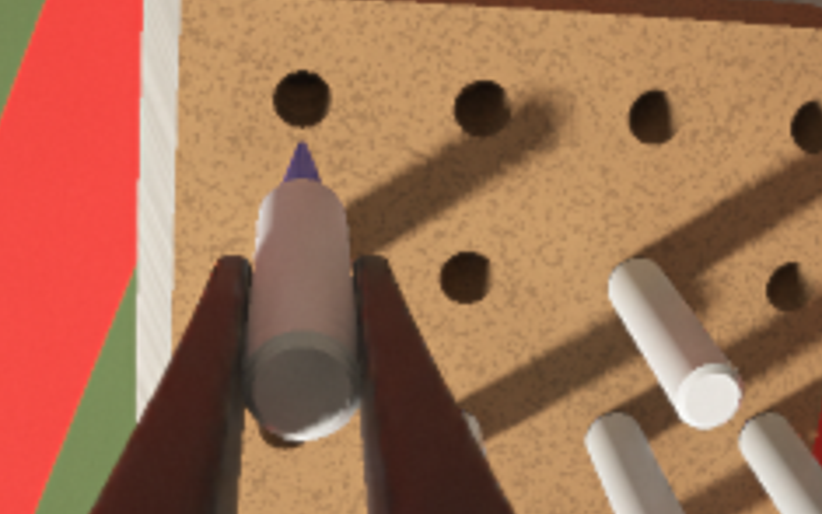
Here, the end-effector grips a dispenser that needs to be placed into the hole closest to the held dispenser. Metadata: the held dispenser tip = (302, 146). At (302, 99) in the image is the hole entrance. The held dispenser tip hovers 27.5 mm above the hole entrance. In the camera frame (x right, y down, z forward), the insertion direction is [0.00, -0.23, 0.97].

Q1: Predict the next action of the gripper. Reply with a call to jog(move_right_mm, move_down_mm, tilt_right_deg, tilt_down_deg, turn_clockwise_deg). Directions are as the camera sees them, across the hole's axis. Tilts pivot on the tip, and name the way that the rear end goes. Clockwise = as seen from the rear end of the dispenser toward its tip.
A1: jog(0.1, -0.1, 0, 0, 0)
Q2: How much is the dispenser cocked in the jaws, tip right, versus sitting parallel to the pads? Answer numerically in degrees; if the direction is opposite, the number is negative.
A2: 0.0
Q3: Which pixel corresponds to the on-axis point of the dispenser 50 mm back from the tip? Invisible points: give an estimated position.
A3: (302, 280)
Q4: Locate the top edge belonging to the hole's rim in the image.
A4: (302, 70)
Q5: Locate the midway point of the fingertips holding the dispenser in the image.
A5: (302, 291)
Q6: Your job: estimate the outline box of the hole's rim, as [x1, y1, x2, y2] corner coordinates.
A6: [272, 70, 332, 128]
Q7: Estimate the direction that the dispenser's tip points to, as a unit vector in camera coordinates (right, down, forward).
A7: [0.00, -0.23, 0.97]
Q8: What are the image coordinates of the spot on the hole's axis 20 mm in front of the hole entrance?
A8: (302, 131)
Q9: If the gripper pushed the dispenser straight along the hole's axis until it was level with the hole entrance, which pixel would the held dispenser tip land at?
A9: (302, 100)
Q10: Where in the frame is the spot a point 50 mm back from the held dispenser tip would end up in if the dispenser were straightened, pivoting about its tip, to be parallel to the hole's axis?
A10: (302, 280)
